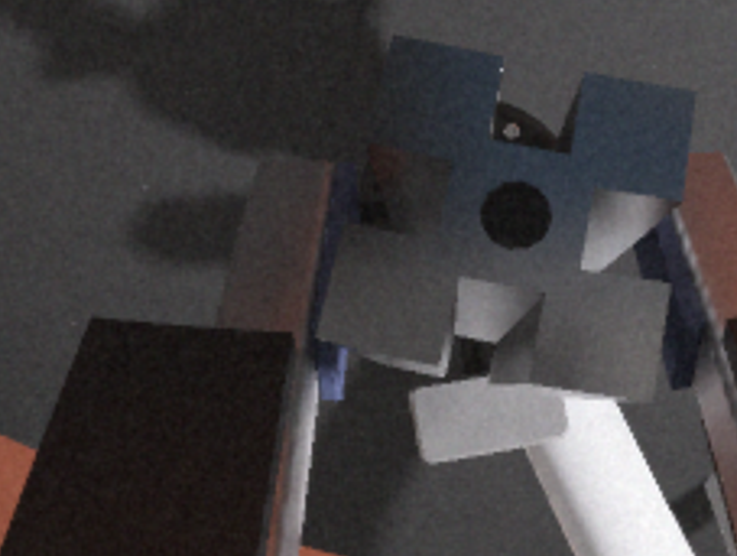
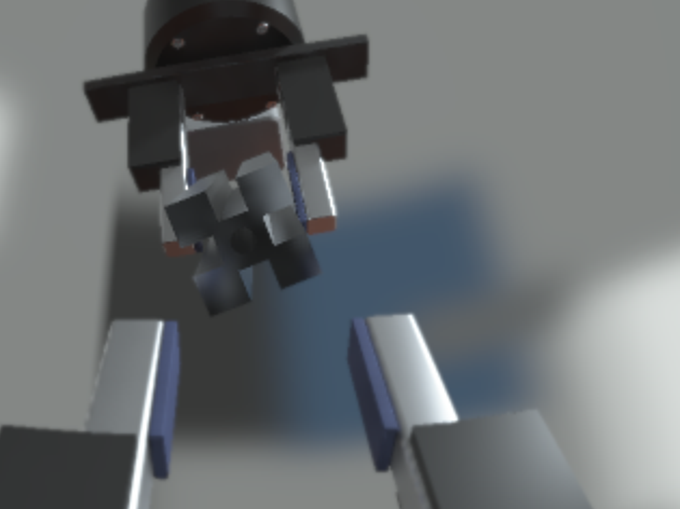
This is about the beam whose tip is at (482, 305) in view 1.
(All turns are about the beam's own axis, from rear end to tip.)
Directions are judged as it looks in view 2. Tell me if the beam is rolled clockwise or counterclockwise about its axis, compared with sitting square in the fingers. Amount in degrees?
Counterclockwise, 13°
